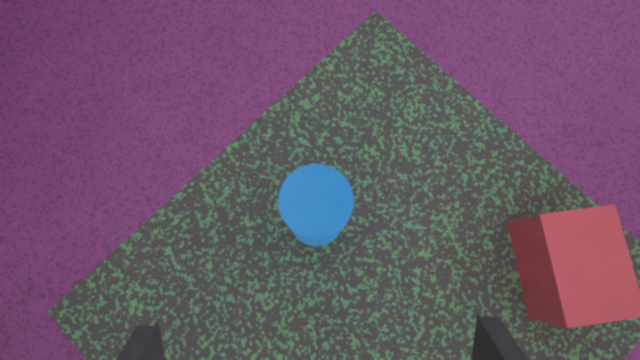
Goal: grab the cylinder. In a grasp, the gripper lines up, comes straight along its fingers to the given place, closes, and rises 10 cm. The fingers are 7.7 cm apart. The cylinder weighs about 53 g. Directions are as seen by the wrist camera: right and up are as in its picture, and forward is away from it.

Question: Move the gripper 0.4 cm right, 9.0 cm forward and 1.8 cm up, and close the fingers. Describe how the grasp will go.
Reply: It's held firmly, and lifts cleanly.

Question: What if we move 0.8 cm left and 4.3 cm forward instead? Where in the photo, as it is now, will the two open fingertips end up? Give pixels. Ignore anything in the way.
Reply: (186, 296) and (404, 290)

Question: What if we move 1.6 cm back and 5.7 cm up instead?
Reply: (133, 103) and (502, 95)

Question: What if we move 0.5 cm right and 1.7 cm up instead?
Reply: (183, 278) and (494, 270)

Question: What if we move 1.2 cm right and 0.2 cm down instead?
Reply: (213, 356) and (524, 347)

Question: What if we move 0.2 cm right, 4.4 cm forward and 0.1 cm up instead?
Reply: (216, 294) and (434, 288)

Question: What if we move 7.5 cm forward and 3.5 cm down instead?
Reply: (229, 357) and (409, 352)
